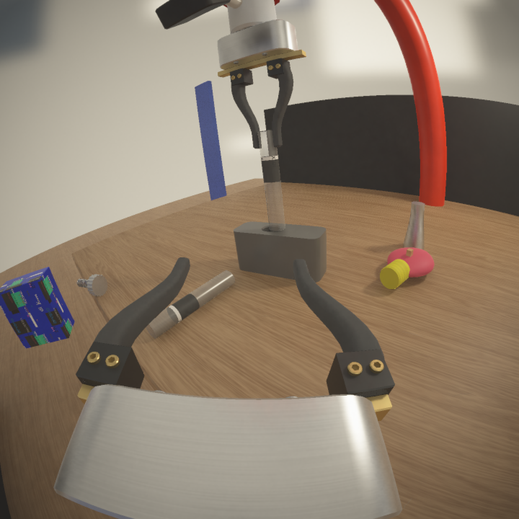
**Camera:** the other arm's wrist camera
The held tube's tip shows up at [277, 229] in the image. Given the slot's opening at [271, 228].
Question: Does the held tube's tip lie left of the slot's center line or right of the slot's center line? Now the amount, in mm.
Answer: Right, 7.0 mm
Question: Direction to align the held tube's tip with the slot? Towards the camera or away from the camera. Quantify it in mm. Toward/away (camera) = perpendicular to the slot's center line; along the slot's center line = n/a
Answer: Can't tell exactly from this view: probably between 3.0 mm towards and 12.0 mm away. I'd look again from closer, or from another side.
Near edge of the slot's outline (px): [271, 231]
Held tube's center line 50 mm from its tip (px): [272, 185]
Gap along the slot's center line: 0.6 mm
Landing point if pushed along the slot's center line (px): [277, 229]
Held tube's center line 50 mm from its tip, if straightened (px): [273, 185]
